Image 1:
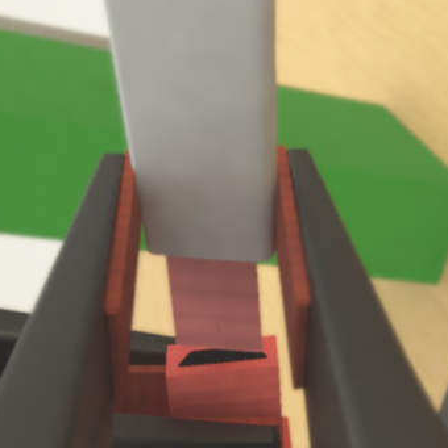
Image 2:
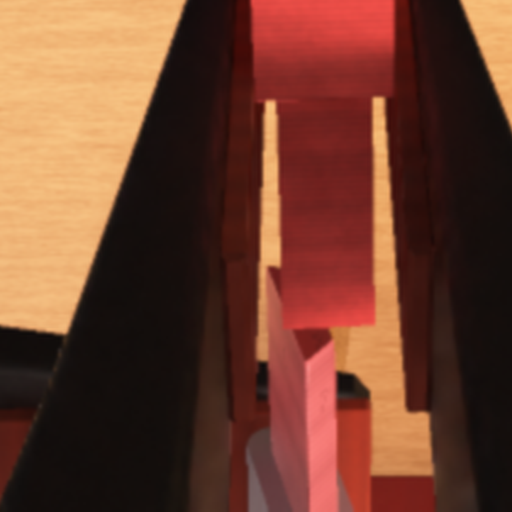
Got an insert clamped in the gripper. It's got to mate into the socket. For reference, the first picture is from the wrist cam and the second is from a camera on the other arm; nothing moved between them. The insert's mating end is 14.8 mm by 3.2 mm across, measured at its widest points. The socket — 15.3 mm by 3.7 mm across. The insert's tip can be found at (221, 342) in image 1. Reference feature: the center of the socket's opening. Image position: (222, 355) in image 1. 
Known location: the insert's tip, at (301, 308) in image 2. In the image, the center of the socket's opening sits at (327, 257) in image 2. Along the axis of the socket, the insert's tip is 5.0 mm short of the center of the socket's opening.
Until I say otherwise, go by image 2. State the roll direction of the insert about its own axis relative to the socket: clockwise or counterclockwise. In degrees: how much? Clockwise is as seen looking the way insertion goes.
14° clockwise
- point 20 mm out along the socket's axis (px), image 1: (214, 262)
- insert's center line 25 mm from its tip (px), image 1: (210, 219)
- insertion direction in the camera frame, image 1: [0.03, 0.90, 0.43]
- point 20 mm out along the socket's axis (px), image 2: (331, 448)
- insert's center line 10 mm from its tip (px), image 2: (304, 403)
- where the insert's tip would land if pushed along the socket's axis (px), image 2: (300, 258)
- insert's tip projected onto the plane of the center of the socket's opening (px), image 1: (223, 365)
